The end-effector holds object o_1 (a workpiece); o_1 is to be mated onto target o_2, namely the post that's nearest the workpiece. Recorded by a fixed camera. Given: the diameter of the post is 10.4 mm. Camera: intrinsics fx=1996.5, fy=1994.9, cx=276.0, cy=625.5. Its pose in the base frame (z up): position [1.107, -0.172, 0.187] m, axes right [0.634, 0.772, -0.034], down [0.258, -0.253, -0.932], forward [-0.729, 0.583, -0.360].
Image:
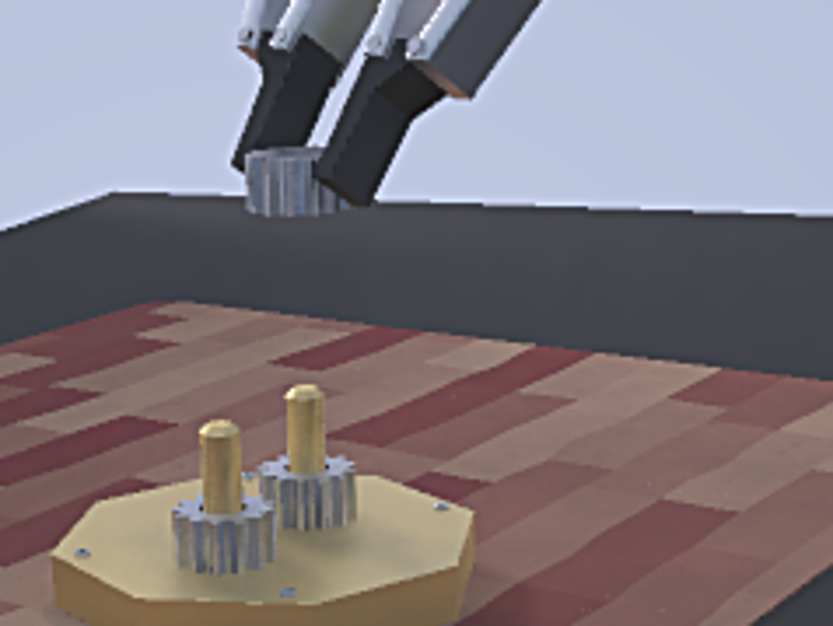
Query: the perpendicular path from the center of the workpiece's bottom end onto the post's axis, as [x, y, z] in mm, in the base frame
[0.0, 0.2, 0.0]
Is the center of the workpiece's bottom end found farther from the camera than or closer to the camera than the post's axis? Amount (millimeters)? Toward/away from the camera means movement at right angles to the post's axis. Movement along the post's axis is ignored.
Unclear from this view: somewhere between 8.0 mm closer and 9.0 mm farther. I'd look again from closer, or from another side.
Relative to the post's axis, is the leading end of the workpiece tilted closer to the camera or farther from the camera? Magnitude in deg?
0°
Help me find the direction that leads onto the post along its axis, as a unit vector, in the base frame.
[0.00, 0.00, -1.00]
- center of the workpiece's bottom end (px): (298, 207)
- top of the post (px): (304, 387)
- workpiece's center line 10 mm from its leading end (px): (297, 169)
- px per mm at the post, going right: 3.7
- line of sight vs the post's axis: 76°
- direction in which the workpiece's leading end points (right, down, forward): [0.04, 0.93, 0.36]
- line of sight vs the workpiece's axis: 81°
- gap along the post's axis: 48.7 mm
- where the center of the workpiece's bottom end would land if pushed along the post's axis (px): (304, 388)
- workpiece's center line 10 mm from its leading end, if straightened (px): (297, 169)
